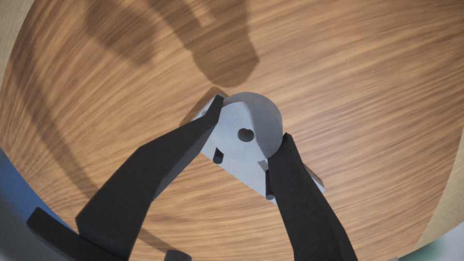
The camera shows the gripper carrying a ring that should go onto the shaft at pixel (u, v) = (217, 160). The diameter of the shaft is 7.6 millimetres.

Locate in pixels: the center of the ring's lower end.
(248, 122)

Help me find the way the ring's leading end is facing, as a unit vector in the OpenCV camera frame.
[0.19, -0.55, 0.81]

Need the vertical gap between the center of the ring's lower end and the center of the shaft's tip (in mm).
2 mm

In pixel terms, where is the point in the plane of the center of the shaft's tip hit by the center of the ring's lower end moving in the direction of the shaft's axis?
(248, 121)

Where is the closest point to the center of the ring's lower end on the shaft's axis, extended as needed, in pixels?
(217, 162)

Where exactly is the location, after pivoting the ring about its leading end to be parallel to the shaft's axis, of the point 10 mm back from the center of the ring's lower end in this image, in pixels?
(248, 131)

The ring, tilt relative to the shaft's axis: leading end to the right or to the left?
Right

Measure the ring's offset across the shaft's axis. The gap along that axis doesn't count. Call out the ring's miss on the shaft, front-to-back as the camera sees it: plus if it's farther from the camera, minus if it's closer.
-38 mm

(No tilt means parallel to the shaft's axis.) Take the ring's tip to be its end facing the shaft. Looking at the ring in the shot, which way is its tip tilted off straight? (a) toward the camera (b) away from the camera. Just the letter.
a

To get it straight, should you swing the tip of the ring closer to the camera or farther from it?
farther
